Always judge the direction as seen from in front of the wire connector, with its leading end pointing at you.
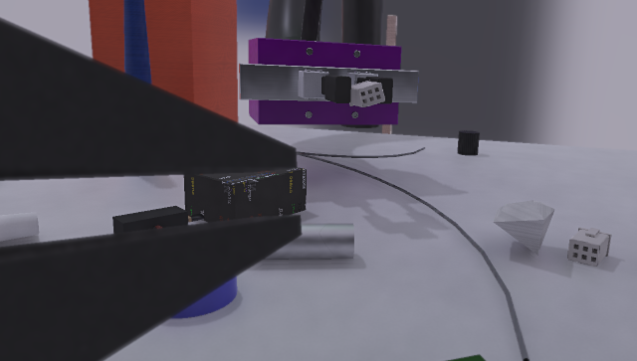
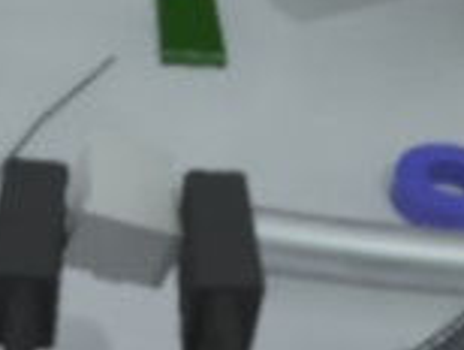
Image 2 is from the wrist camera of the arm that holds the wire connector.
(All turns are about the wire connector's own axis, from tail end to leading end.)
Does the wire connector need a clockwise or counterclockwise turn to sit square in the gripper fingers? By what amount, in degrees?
clockwise, 17 degrees
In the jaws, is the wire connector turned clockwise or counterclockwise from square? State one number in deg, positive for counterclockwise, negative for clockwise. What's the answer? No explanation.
17
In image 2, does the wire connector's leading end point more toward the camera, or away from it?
away
